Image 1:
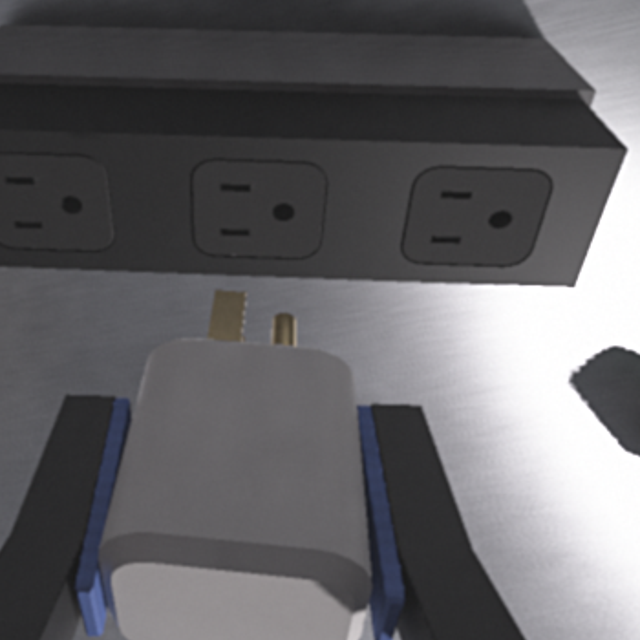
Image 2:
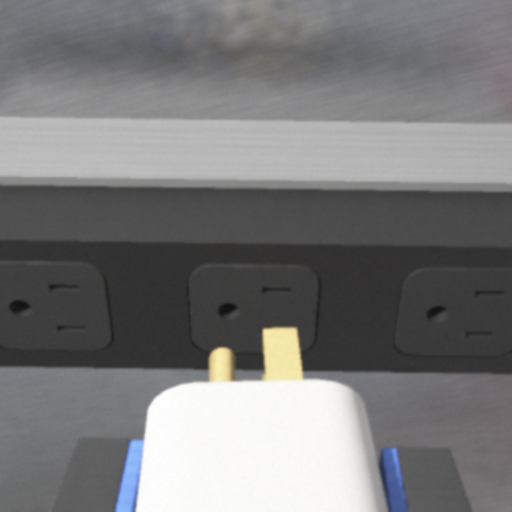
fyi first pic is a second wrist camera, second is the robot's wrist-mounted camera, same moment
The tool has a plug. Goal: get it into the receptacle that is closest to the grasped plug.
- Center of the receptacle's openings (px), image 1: (257, 211)
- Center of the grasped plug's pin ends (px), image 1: (255, 316)
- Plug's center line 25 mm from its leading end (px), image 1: (246, 427)
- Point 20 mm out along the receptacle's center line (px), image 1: (256, 273)
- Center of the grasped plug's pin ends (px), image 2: (252, 354)
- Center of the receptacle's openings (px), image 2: (253, 311)
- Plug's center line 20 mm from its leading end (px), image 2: (256, 443)
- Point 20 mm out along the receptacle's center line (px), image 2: (252, 379)
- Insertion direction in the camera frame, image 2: [0.01, -0.51, 0.86]
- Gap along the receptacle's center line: 22 mm
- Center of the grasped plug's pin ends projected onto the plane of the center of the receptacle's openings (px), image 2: (253, 279)
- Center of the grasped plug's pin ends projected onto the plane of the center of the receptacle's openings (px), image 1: (256, 244)
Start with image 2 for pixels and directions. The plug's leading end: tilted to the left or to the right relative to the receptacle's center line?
Left
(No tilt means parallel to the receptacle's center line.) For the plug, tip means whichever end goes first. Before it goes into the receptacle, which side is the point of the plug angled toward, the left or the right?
It's angled toward the left.
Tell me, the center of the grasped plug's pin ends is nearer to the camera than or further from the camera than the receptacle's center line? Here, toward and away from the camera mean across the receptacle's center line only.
Nearer
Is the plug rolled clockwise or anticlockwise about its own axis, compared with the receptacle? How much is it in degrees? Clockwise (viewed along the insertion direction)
0°
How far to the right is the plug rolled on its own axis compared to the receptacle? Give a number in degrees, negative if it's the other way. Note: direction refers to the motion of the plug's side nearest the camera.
0
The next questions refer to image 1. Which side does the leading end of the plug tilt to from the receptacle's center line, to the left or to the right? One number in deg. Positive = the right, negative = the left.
+3
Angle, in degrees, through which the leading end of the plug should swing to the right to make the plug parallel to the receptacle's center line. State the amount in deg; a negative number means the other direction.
-3
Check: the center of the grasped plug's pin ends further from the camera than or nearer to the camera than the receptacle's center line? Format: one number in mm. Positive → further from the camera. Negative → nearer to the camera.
+10
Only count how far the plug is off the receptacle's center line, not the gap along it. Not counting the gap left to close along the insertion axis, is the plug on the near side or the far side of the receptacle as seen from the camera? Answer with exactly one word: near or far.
far
